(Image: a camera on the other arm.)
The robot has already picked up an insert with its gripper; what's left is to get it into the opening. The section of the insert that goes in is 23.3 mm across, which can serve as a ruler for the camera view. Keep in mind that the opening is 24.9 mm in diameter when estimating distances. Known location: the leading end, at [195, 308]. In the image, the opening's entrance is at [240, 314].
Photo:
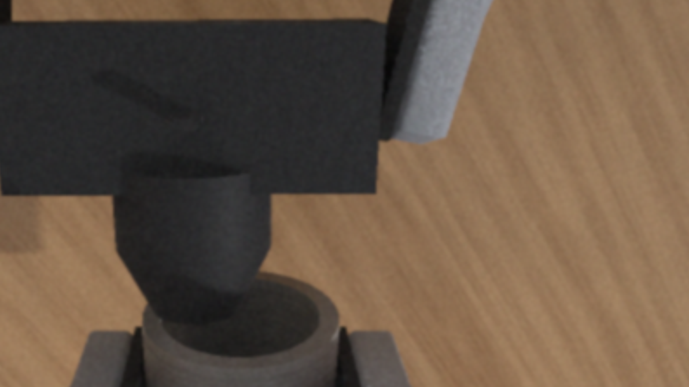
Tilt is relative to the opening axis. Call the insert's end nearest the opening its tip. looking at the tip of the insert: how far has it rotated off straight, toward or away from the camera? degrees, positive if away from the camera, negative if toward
-8°
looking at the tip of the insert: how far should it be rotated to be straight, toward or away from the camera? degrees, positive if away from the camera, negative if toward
+8°
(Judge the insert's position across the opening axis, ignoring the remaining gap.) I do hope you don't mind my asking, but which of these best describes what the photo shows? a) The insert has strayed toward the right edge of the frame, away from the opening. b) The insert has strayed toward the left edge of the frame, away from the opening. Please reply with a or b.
b
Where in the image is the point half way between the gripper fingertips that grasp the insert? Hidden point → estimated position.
[188, 93]
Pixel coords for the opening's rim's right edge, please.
[319, 313]
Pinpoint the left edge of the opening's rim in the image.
[160, 315]
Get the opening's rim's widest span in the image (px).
159 px
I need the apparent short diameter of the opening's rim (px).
79 px
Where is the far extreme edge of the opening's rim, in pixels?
[238, 278]
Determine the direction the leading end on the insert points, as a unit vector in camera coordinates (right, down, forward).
[0.01, 0.92, 0.40]
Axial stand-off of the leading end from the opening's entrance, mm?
1.1 mm
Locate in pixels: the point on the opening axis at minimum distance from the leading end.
[240, 308]
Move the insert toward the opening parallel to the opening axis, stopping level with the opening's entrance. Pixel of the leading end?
[195, 314]
